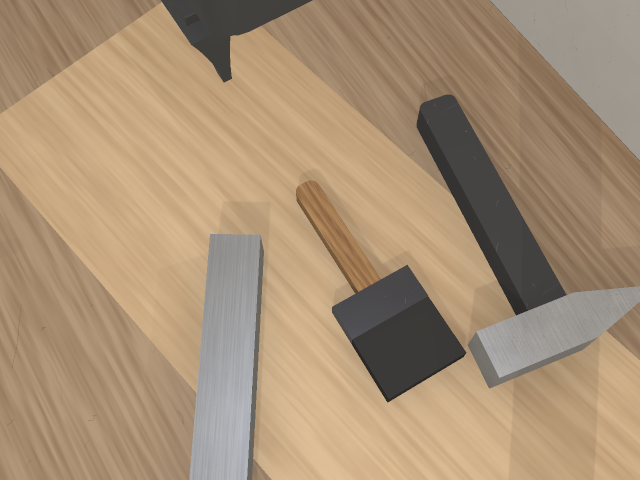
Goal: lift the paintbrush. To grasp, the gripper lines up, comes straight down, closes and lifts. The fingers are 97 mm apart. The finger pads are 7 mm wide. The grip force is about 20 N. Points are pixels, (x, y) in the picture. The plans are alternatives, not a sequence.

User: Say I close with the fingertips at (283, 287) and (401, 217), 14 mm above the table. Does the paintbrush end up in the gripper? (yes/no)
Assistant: no

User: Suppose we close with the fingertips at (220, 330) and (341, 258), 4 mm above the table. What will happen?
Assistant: A finger hits the solid steel bar on the way in.

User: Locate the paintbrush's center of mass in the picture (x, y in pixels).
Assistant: (376, 298)
